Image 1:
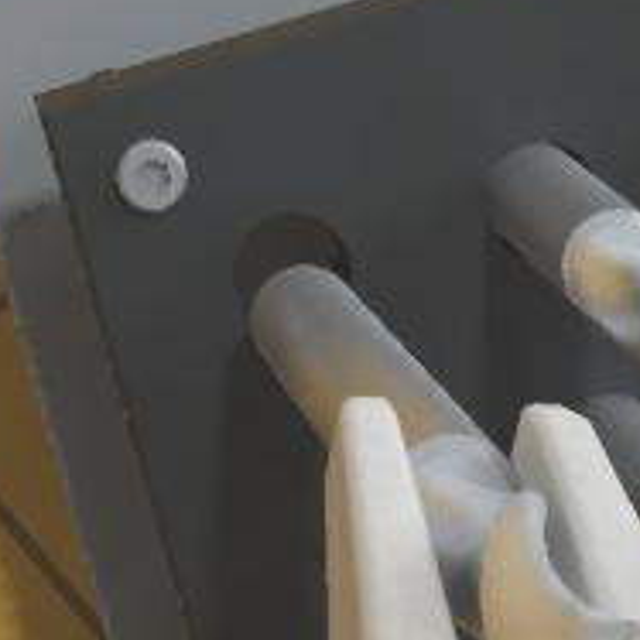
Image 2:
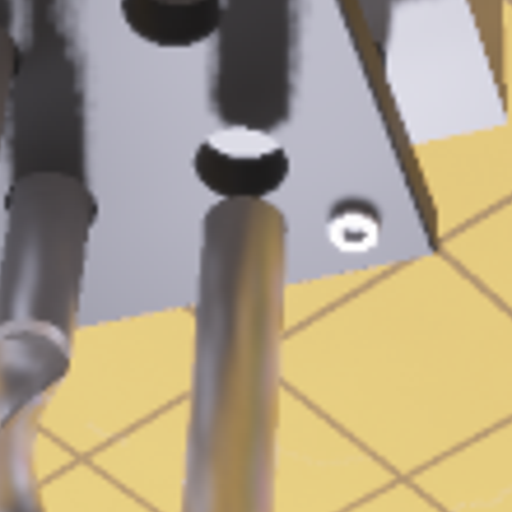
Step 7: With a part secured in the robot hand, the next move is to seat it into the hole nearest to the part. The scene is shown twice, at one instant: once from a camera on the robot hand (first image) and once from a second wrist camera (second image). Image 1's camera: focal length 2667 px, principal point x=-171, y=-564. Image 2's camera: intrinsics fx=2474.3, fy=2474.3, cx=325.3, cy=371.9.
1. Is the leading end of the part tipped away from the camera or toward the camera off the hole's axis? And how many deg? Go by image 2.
Toward, 2.7 deg

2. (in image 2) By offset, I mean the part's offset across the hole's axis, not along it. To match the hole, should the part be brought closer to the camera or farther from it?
Farther

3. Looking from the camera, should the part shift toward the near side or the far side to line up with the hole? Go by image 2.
Far side
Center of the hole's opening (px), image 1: x=292, y=273
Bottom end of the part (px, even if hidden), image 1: x=302, y=318
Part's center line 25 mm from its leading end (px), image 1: x=398, y=436
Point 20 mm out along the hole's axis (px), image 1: x=361, y=371
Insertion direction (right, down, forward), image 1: [-0.01, 0.05, 1.00]
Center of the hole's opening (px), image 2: x=241, y=164
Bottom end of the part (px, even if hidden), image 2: x=245, y=220
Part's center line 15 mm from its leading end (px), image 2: x=236, y=368
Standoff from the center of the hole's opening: 7.2 mm
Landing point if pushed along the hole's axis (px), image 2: x=250, y=157
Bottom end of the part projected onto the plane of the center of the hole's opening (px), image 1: x=280, y=285
